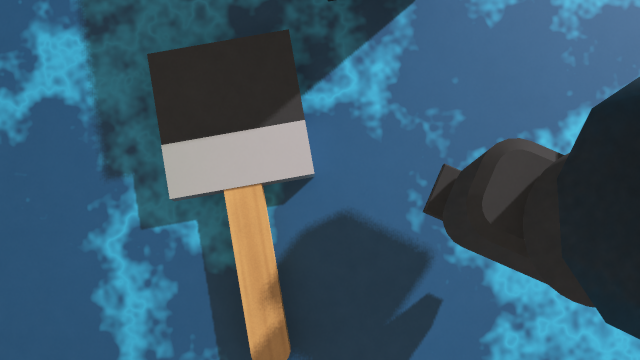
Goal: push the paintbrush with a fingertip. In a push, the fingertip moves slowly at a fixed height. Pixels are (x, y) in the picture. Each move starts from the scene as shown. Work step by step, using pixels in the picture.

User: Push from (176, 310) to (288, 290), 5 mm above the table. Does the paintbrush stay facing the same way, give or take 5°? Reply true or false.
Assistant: Center of mass: (239, 163)
Looking along the push, its line passes 63 mm right of the center of mass.
Pushing on the right turns it counterclockwise.
Answer: false

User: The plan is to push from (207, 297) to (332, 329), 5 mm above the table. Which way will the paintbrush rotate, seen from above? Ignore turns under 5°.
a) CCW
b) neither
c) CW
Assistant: Center of mass: (239, 163)
Looking along the push, its line passes 65 mm right of the center of mass.
Pushing on the right turns it counterclockwise.
Answer: a
